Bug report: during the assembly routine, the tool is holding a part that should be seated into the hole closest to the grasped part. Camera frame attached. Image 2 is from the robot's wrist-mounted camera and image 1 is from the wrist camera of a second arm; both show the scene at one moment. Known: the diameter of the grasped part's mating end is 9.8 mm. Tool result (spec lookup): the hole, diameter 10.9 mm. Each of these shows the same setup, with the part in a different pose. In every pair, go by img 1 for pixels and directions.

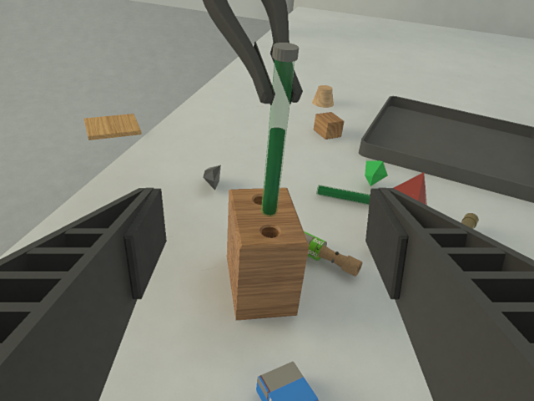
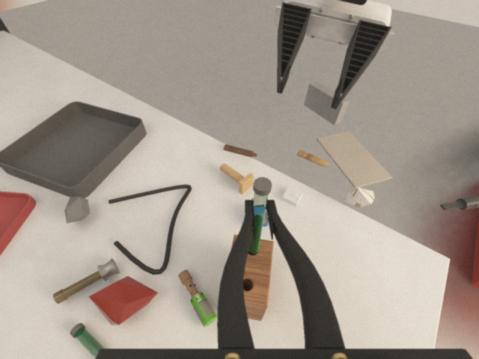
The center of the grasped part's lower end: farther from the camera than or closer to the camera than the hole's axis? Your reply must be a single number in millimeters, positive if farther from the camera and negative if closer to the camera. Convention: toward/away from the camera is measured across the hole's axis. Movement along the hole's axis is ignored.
+3.9
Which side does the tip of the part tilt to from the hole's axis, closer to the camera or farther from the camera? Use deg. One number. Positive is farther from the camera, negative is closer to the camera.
+1
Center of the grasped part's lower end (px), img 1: (269, 212)
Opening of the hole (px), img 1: (270, 230)

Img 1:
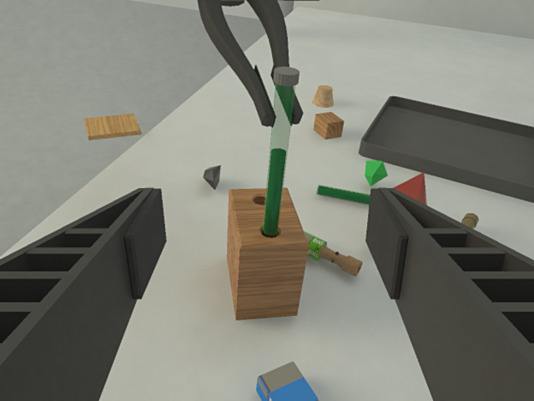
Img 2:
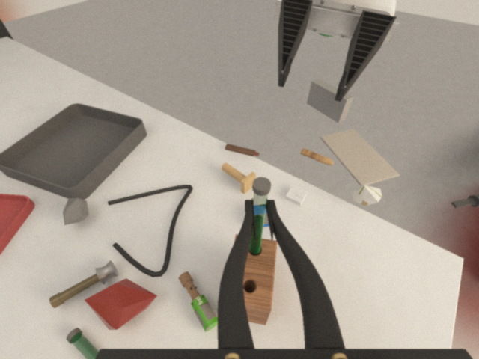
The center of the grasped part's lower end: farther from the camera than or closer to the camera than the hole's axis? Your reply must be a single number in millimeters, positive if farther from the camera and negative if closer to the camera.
0.0
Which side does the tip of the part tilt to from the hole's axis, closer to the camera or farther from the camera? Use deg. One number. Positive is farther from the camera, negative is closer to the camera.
0
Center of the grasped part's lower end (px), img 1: (270, 230)
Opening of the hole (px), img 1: (270, 230)

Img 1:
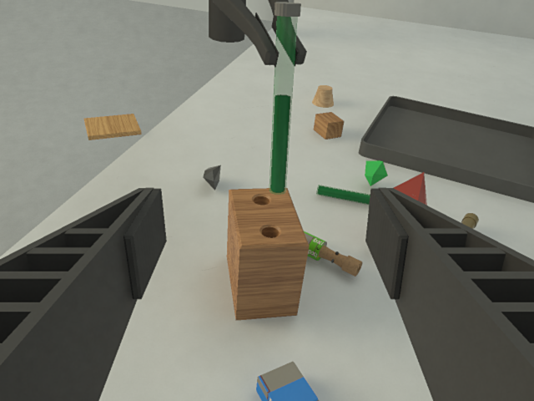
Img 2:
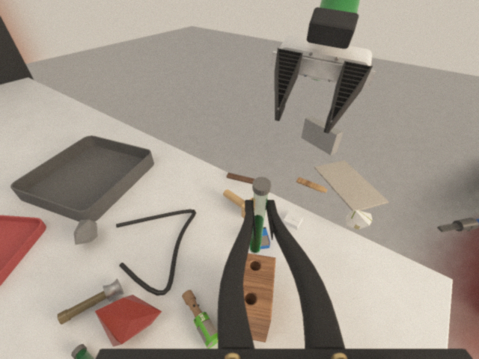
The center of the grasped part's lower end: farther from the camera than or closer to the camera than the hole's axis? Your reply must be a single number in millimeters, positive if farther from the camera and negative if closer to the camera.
+0.7
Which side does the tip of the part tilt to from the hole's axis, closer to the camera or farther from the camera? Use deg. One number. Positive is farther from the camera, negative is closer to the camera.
-8
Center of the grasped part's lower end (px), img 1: (277, 191)
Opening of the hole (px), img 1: (270, 230)

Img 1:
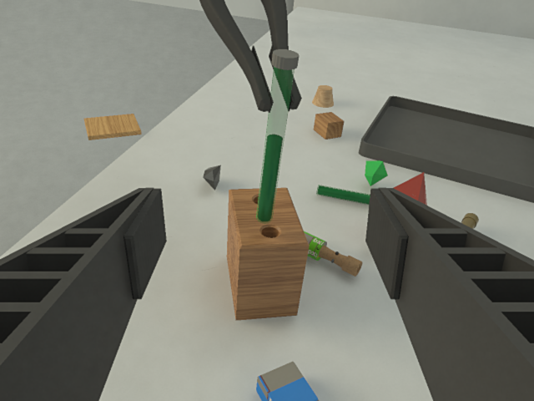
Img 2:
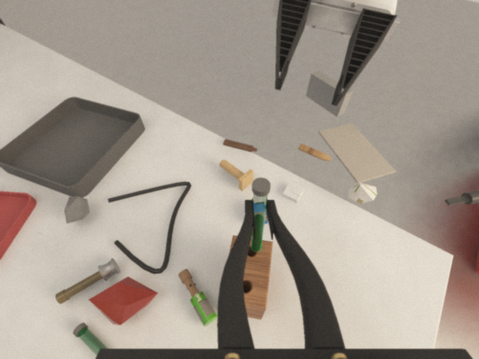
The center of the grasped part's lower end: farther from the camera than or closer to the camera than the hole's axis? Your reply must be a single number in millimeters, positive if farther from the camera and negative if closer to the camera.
-1.1
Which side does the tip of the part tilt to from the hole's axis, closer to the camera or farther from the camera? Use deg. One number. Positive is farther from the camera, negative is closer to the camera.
+2
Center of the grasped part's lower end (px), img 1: (264, 219)
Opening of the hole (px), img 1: (270, 230)

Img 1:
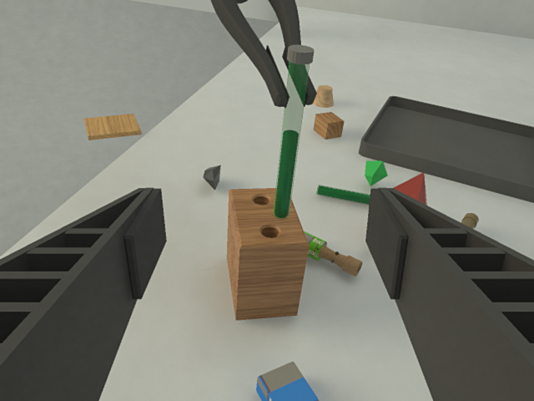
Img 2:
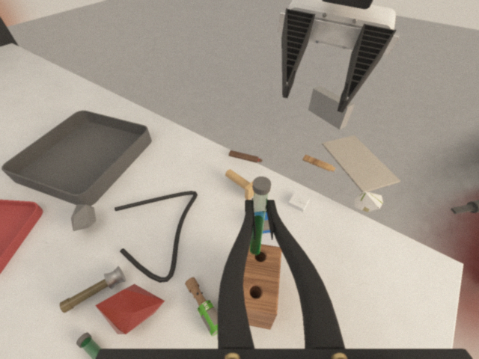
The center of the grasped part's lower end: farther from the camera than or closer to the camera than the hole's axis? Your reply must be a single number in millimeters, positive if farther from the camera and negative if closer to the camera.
+2.3
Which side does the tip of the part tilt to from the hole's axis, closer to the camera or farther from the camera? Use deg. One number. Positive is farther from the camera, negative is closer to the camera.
+1
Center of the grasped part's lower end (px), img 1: (281, 215)
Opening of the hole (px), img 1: (270, 230)

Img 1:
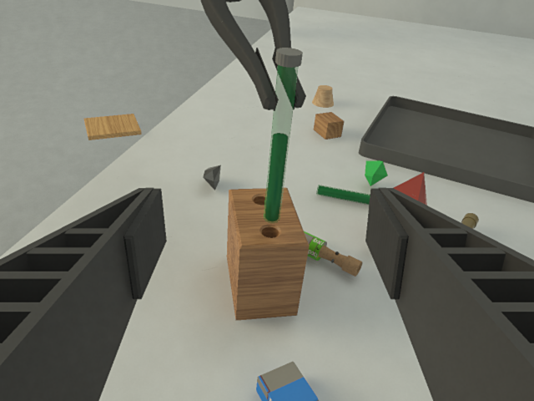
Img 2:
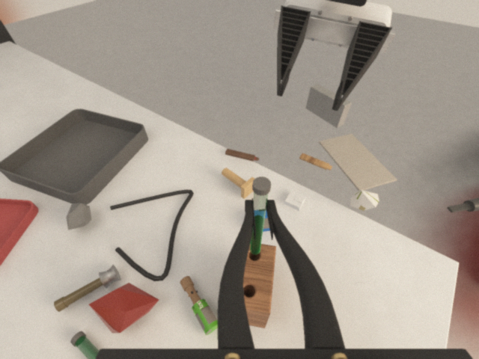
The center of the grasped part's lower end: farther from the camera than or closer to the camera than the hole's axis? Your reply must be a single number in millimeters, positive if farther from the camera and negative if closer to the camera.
-0.4
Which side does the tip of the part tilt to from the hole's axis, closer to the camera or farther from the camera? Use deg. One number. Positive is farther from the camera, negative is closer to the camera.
0
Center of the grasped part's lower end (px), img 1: (271, 218)
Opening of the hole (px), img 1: (270, 230)
